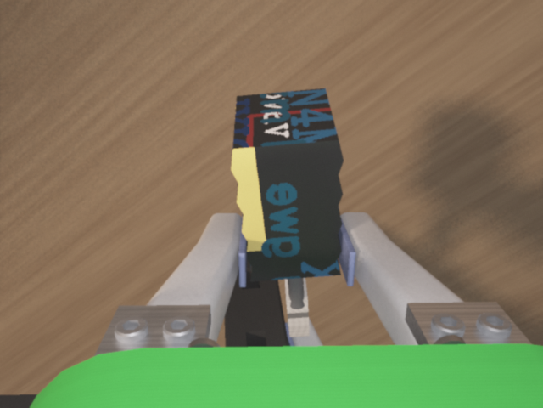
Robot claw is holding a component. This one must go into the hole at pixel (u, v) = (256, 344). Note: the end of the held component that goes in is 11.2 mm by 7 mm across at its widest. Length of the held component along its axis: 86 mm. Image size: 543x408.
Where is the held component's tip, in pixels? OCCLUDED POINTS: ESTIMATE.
(298, 324)
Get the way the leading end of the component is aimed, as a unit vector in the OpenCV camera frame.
[0.08, 0.77, 0.63]
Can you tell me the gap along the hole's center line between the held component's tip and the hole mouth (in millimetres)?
1
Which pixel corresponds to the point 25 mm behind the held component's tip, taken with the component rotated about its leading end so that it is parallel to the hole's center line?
(301, 276)
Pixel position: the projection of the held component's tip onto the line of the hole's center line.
(256, 343)
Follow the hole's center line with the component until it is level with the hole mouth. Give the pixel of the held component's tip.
(298, 326)
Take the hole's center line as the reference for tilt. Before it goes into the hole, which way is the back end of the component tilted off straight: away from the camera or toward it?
The back end is tilted 3.6° toward the camera.
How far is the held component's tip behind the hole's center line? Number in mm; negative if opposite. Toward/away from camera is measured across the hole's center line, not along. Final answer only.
8
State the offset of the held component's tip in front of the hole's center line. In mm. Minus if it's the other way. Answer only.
-8
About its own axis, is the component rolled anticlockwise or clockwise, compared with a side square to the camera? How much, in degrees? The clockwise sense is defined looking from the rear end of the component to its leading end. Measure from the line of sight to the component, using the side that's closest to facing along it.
0.5 degrees anticlockwise
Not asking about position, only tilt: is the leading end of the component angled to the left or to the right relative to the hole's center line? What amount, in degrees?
5.0 degrees right
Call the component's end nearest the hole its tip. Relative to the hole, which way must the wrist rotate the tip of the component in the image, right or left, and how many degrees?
Left, 5.0 degrees
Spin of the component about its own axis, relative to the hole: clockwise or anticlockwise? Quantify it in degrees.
4.9 degrees clockwise
